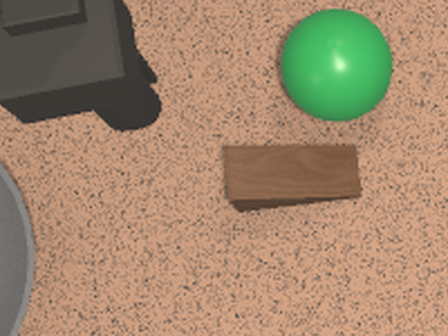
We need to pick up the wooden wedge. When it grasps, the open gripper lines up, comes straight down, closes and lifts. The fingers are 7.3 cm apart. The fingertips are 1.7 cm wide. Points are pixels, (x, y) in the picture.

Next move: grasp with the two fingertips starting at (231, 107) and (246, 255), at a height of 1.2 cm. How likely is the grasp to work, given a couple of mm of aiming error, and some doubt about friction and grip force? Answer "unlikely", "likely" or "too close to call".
likely
